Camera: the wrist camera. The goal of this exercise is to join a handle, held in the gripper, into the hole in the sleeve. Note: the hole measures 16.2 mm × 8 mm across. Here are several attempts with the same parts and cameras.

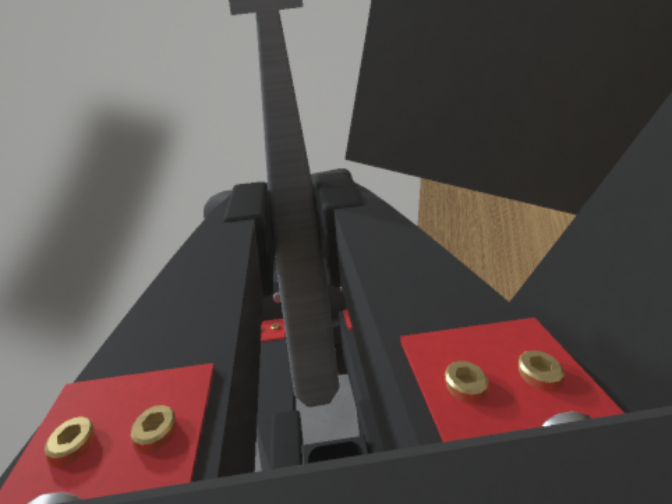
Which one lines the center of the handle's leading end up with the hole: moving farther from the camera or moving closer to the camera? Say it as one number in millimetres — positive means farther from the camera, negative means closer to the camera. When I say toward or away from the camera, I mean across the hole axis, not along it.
-5.4

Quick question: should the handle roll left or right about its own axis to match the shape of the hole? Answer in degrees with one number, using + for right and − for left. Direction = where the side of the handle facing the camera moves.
0.0

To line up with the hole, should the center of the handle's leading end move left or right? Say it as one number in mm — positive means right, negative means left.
3.5

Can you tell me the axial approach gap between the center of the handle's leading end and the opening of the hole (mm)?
13.5 mm

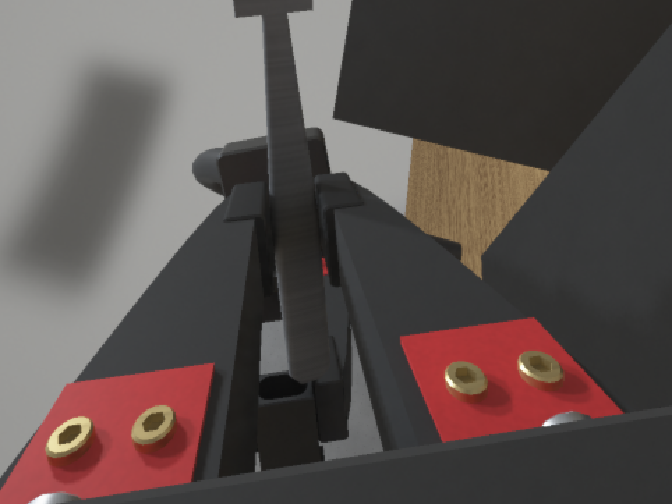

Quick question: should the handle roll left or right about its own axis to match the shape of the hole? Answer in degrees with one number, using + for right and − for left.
-8.9

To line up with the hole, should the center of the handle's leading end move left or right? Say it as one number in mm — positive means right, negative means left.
-9.1

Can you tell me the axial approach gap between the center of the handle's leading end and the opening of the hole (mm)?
2.1 mm

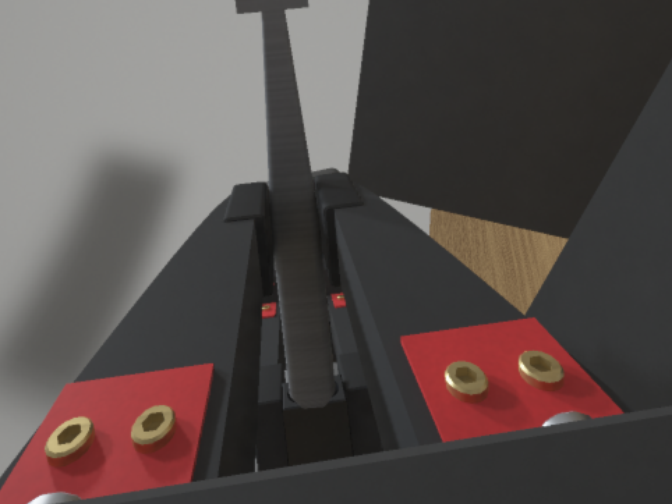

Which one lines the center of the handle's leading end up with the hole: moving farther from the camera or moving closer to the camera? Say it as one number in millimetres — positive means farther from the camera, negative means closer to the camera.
7.2

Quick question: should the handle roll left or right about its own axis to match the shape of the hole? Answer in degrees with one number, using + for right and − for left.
4.4

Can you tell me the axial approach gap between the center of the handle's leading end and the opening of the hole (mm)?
1.9 mm

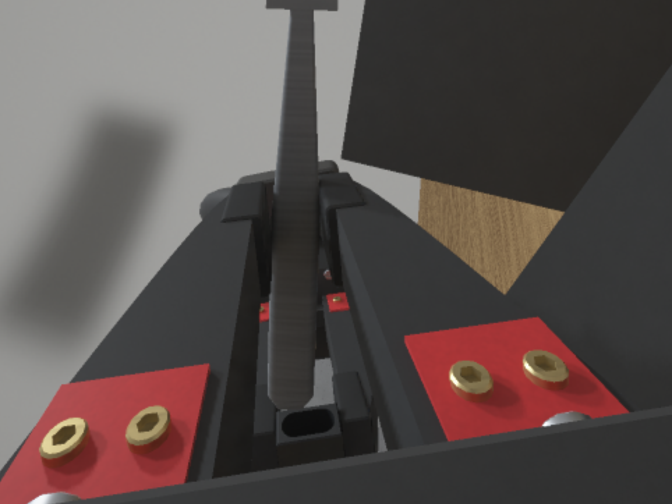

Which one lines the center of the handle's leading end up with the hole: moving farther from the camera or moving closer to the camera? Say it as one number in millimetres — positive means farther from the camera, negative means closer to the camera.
2.2

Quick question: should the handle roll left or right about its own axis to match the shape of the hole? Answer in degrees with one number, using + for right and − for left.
4.2

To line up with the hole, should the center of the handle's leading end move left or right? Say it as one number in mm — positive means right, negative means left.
4.7

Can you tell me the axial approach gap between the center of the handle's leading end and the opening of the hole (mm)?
9.0 mm

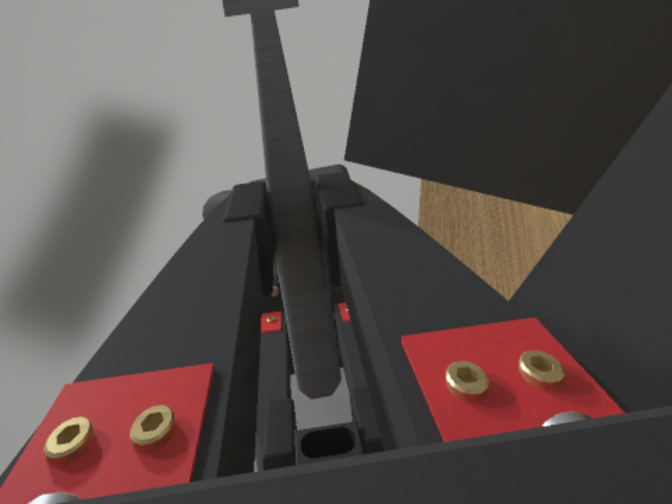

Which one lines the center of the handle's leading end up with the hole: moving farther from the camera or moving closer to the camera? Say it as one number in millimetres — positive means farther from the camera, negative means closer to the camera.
-6.1

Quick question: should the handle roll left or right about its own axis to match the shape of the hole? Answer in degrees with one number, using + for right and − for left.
0.0

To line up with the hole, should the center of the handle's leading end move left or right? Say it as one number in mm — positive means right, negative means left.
0.6

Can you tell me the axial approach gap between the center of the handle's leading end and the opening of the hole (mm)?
10.3 mm

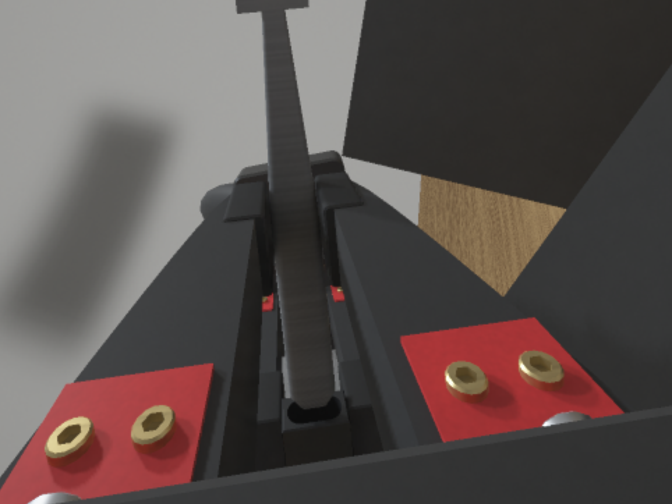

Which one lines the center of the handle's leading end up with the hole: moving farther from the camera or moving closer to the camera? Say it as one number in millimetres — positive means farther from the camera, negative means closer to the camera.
0.0

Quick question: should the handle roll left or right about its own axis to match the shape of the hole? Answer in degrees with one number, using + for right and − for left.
0.0

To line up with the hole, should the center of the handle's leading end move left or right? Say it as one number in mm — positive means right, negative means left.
0.0

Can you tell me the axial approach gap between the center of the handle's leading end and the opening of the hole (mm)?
2.1 mm

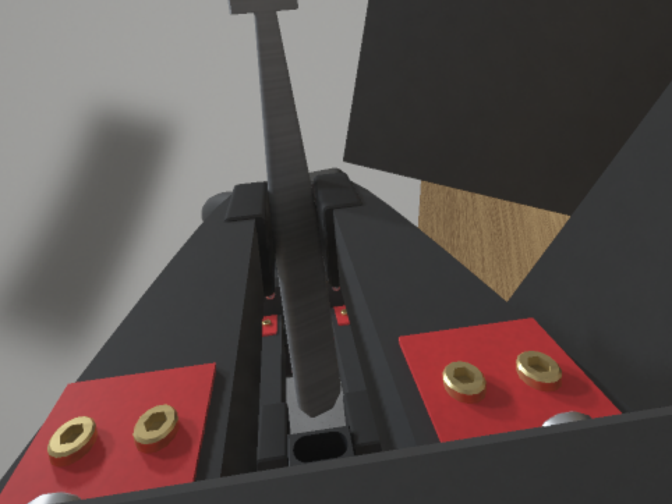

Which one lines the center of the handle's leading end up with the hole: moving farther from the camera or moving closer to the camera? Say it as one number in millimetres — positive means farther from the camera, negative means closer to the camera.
0.9

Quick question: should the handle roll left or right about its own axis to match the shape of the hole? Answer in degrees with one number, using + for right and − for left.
-19.7

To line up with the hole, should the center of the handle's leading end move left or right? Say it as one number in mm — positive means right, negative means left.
-1.3

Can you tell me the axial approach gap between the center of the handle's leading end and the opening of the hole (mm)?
13.2 mm
